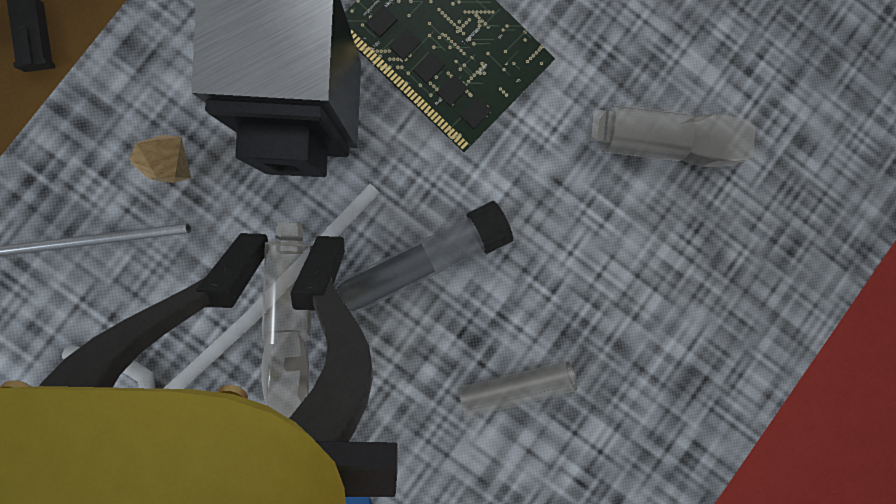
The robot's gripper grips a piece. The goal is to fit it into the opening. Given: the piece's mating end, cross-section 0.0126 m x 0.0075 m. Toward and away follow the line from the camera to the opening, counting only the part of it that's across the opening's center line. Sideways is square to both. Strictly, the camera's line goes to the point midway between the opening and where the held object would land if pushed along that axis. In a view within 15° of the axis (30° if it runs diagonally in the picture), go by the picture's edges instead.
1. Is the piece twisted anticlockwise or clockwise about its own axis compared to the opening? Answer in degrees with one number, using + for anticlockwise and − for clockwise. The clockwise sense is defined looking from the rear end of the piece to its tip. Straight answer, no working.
-25.9
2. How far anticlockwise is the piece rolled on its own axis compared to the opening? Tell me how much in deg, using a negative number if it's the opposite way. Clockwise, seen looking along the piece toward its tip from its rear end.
-25.9
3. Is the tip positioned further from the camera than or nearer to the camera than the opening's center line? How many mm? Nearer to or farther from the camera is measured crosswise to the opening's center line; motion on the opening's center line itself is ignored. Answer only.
nearer, 2 mm
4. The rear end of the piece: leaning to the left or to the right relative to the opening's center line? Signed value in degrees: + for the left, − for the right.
-0.9
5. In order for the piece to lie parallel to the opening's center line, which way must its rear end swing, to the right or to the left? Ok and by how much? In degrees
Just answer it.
left, 0.9 deg
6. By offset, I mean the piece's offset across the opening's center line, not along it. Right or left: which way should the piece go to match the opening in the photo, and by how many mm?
Left, 3 mm
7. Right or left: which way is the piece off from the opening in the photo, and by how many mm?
Right, 3 mm
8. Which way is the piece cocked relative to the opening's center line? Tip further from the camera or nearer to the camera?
nearer
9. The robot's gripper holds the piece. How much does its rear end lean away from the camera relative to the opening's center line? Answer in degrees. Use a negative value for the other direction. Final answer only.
5.0
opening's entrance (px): [284, 168]
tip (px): [289, 222]
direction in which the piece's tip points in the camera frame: [0.06, -1.00, -0.07]
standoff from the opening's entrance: 19 mm
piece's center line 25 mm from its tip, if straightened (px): [286, 293]
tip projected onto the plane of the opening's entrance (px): [292, 168]
